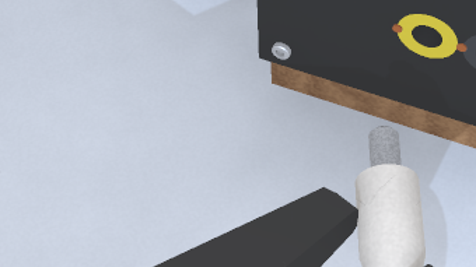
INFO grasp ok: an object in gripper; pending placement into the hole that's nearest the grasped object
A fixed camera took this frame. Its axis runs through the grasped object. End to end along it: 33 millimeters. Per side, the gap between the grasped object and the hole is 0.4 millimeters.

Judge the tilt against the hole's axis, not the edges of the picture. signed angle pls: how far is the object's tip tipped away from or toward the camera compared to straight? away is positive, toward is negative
+5°
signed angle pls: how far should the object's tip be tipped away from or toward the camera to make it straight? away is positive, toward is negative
-5°
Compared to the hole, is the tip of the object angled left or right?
Left.
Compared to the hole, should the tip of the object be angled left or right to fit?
Right.
